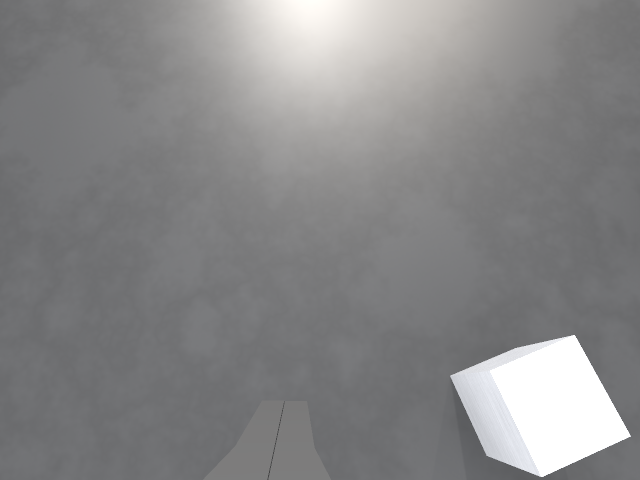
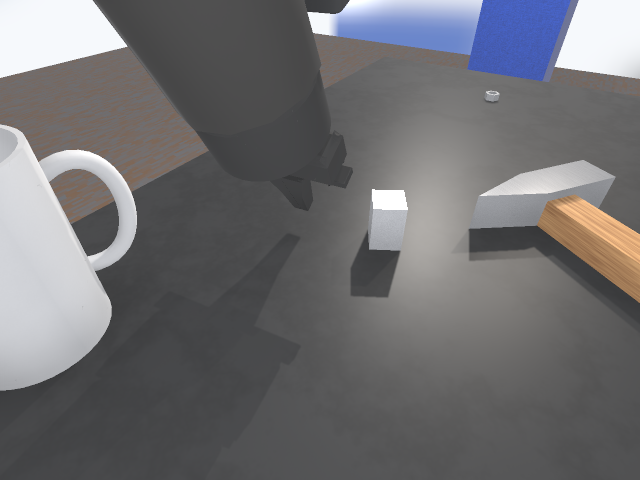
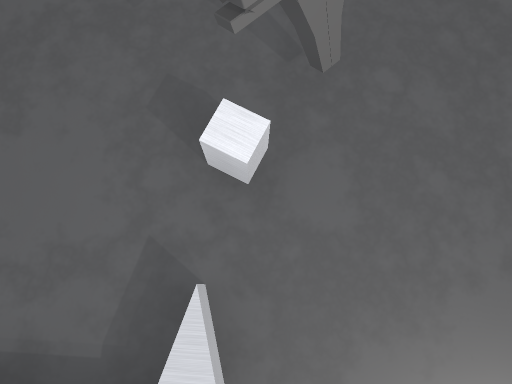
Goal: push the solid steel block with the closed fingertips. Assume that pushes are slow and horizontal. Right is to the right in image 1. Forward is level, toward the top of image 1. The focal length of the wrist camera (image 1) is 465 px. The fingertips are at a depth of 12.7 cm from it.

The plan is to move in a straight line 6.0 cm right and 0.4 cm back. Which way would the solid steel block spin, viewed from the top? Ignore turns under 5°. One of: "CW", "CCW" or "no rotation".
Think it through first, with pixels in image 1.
The push goes from (284, 416) to (507, 432).
In image 1, it goes mostly right.
The center of mass is at (526, 401).
The push's line passes below the center of mass.
Pushing right, below the center of mass, turns it counterclockwise.
Answer: CCW

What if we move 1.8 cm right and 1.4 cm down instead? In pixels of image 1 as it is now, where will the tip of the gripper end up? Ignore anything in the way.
(346, 414)

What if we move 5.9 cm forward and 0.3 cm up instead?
(288, 210)

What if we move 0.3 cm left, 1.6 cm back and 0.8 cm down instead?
(275, 477)

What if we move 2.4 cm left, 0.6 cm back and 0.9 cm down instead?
(204, 436)

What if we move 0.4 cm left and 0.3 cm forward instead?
(269, 403)
